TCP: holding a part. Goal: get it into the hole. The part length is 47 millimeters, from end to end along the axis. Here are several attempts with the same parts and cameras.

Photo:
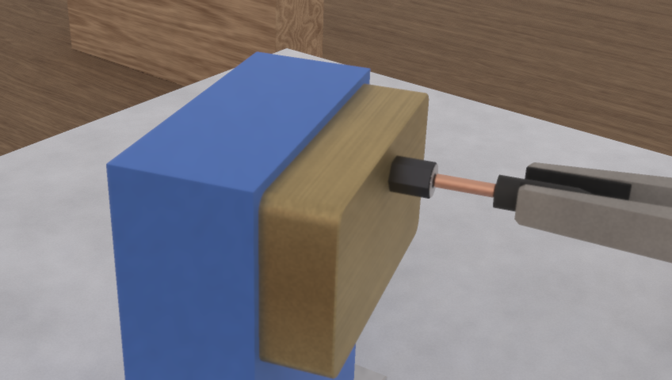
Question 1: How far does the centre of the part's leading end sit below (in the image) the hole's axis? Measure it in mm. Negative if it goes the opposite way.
-0.2
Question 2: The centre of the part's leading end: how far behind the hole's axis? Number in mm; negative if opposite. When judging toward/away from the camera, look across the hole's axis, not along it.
-0.1
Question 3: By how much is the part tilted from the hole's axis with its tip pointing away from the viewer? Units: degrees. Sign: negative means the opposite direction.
-0.1
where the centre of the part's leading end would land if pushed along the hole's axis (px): [433, 180]

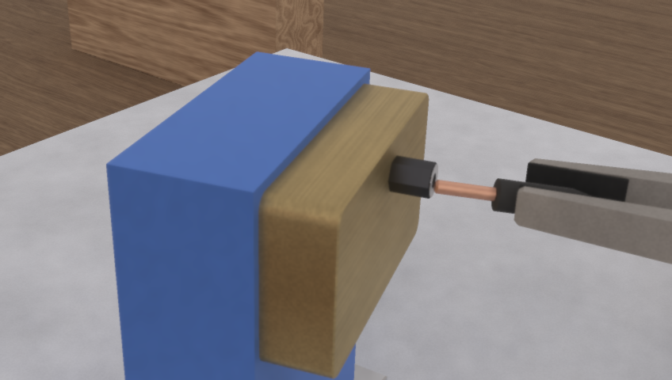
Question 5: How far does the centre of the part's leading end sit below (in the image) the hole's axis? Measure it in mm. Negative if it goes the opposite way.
1.5
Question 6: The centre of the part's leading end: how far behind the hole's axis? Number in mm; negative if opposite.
-2.9
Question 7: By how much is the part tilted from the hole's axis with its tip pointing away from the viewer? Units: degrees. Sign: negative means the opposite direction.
-21.8
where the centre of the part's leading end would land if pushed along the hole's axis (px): [431, 185]

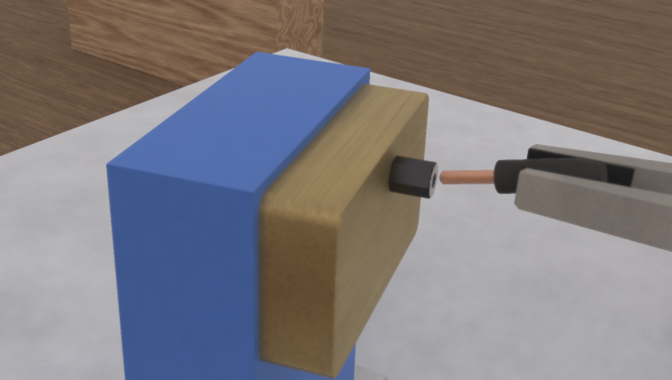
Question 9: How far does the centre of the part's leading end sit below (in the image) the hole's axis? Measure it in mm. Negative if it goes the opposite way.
-1.3
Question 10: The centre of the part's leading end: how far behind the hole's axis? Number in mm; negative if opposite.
2.9
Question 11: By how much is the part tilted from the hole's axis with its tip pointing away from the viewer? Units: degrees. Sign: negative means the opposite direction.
15.6
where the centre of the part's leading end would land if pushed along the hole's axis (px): [436, 176]

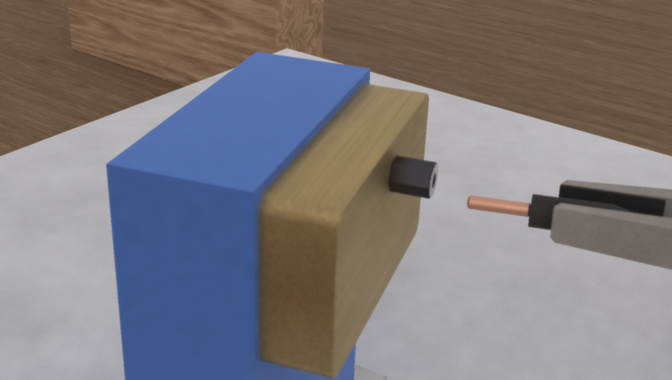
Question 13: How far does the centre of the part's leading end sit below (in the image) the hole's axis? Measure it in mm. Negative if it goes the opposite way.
4.2
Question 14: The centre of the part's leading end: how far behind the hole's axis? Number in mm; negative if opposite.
4.7
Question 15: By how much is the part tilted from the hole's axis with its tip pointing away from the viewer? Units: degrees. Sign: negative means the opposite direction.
-1.1
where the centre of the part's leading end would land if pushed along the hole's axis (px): [434, 195]

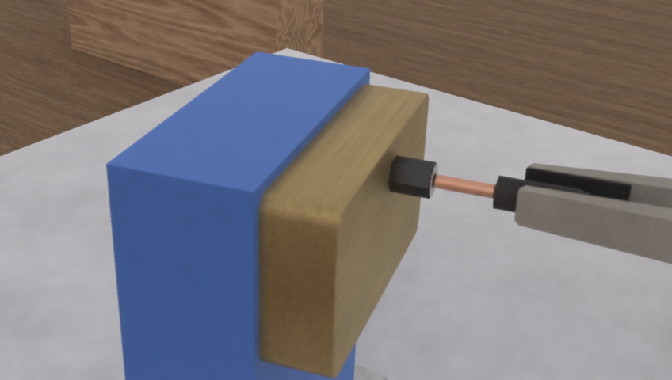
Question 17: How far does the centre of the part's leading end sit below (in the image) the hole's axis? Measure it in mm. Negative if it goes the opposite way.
0.0
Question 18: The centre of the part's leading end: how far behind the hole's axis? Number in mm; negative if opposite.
0.0
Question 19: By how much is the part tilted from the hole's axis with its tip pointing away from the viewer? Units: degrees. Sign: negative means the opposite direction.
0.0
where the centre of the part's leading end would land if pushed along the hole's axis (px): [433, 180]

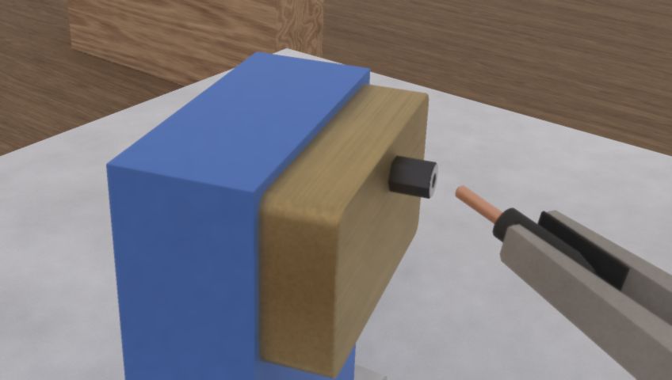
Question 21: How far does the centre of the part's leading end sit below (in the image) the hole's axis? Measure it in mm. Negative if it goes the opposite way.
1.5
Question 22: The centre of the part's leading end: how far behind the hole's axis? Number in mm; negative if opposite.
0.8
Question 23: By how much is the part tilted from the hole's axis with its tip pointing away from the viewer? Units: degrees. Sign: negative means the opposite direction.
25.3
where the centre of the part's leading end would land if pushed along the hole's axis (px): [433, 185]

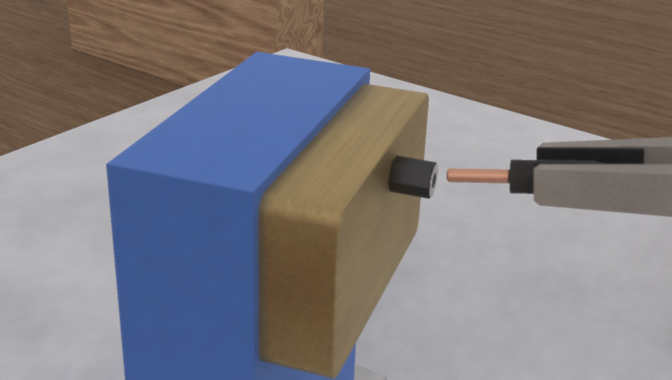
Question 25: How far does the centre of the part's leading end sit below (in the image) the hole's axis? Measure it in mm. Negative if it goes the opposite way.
-2.2
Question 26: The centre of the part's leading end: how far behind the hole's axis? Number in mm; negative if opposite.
-0.4
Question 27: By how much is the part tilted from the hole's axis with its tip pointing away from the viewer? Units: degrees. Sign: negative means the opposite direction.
-0.7
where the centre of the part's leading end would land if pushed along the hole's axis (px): [435, 173]
